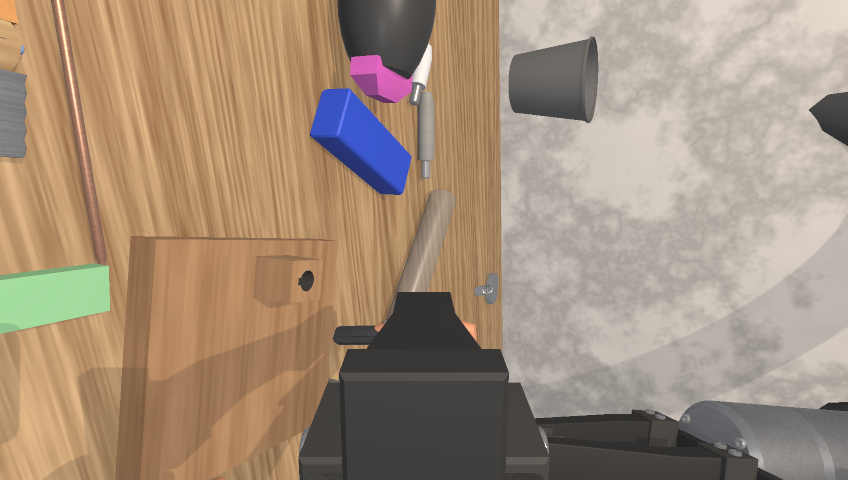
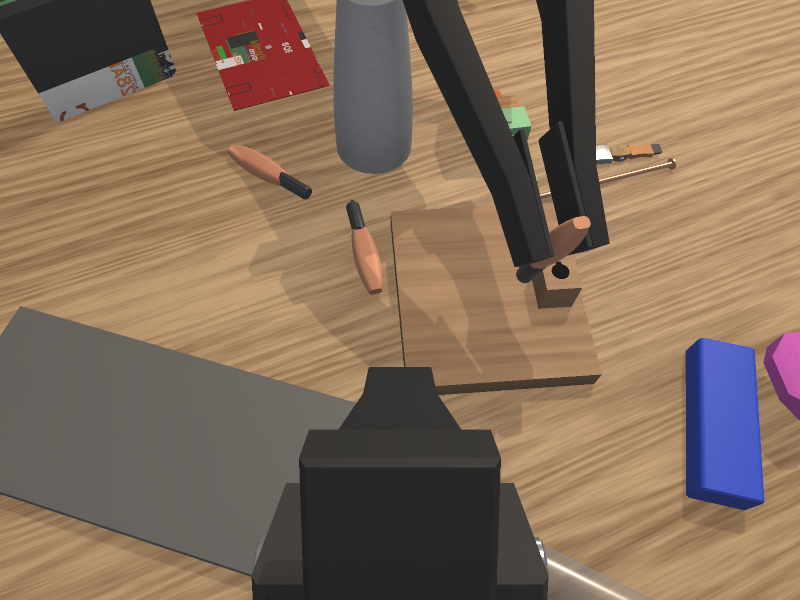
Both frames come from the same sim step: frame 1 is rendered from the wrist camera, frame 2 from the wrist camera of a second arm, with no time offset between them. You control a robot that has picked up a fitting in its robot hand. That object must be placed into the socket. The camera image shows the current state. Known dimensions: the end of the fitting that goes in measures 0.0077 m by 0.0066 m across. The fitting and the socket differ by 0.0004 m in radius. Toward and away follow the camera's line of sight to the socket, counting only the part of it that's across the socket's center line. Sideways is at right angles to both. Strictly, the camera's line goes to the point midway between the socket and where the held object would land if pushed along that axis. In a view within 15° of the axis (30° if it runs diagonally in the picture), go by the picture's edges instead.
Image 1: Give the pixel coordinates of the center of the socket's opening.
[307, 280]
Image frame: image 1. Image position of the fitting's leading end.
[337, 335]
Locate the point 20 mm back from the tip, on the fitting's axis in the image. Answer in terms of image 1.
[391, 334]
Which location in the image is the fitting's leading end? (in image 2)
[523, 276]
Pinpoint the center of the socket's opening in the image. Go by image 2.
[560, 271]
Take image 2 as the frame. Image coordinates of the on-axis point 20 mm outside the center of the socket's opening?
[573, 243]
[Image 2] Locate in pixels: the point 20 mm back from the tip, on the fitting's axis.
[544, 257]
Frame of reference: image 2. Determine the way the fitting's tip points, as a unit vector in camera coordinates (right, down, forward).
[-0.18, 0.30, 0.93]
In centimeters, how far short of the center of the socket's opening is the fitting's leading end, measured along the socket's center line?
0.97 cm
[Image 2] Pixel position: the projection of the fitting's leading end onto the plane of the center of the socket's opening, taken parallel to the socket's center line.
[518, 288]
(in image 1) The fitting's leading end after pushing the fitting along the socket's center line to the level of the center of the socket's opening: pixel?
[315, 331]
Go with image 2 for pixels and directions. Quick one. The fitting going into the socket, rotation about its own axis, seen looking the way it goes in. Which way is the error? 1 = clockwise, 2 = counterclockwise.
2
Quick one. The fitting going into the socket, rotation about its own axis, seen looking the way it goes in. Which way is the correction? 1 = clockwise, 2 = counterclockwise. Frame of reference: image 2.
1
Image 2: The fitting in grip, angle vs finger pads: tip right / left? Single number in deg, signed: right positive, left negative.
-6
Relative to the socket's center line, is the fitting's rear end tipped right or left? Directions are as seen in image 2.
right
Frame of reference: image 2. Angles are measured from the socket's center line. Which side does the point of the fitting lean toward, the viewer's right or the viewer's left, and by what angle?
The viewer's left, 13°
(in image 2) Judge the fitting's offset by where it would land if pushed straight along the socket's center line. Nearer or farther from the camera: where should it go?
farther
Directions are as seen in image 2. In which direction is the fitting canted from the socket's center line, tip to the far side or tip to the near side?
far side
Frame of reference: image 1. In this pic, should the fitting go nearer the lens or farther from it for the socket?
Nearer
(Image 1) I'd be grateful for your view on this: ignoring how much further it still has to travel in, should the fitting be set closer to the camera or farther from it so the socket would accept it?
closer
